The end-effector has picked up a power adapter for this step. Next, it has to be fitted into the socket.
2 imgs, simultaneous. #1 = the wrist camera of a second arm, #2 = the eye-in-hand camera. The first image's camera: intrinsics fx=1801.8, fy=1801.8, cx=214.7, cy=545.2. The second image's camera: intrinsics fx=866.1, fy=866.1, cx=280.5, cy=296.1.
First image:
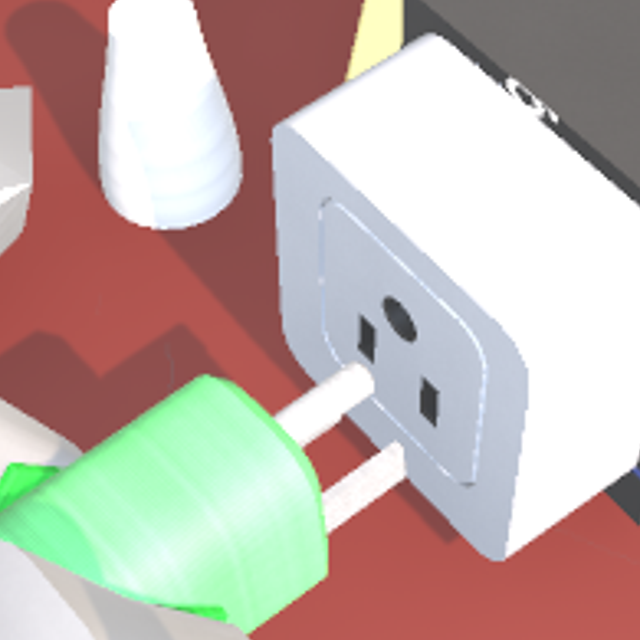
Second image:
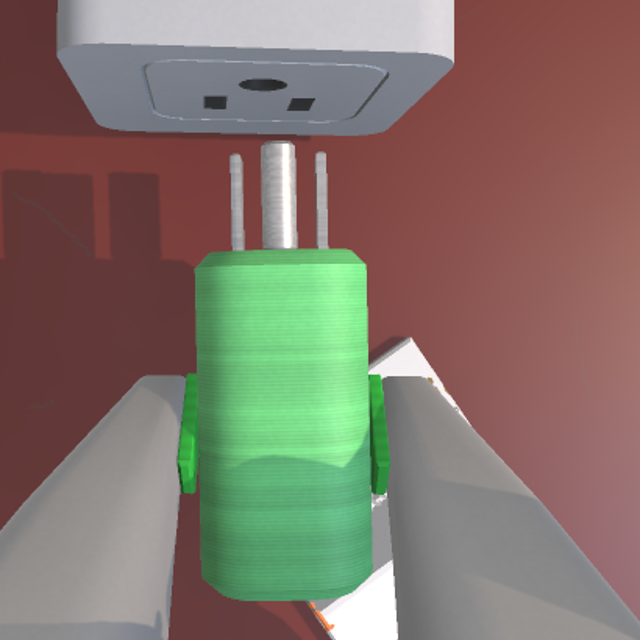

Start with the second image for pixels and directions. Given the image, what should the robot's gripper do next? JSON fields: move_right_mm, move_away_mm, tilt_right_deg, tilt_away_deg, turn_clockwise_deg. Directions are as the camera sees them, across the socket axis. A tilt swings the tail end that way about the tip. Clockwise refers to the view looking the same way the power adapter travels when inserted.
{"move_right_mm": -2.6, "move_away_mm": -3.1, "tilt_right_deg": -1, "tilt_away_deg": -1, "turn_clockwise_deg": 5}
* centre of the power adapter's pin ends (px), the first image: (367, 404)
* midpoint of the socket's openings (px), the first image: (398, 347)
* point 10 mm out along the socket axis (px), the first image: (336, 388)
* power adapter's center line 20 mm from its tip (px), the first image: (243, 492)
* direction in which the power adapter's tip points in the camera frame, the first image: [0.79, -0.56, 0.25]
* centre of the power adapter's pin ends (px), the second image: (278, 149)
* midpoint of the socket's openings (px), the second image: (260, 95)
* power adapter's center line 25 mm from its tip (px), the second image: (281, 321)
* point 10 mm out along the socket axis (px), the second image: (259, 165)
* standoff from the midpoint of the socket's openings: 7 mm
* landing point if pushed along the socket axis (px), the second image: (278, 100)
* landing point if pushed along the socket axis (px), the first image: (411, 374)

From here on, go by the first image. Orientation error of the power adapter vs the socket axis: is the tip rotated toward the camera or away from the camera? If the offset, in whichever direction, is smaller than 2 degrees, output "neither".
neither

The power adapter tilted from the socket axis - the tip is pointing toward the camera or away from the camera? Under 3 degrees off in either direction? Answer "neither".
neither

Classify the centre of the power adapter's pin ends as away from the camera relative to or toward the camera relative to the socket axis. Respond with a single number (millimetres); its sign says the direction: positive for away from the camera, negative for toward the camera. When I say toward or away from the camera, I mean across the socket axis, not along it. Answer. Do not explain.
1

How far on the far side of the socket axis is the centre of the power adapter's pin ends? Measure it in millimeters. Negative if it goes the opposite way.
1
